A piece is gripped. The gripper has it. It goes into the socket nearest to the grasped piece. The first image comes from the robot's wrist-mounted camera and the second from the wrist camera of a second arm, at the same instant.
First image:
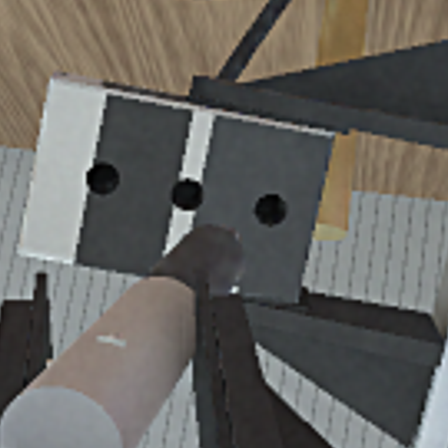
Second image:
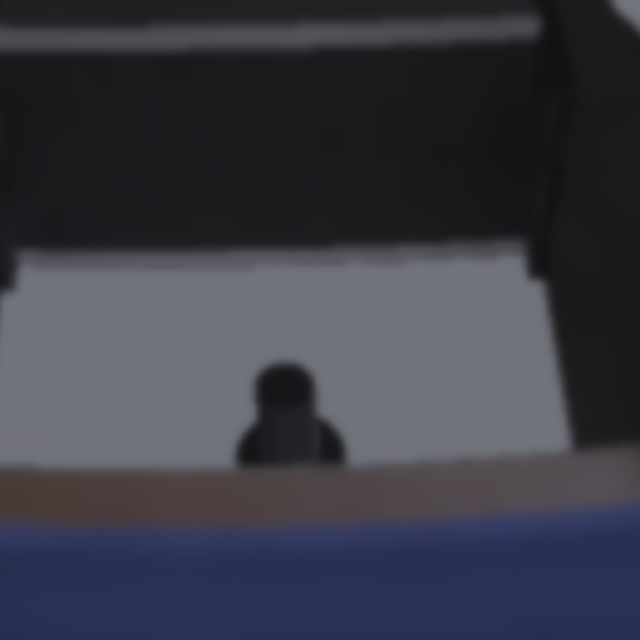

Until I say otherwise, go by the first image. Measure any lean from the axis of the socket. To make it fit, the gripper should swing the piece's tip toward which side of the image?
Left
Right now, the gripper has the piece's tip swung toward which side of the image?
Right
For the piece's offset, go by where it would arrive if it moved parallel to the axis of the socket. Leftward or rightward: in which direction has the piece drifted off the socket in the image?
Rightward
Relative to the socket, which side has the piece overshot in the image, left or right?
Right
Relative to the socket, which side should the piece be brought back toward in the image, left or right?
Left
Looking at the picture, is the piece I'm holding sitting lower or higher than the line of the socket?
lower
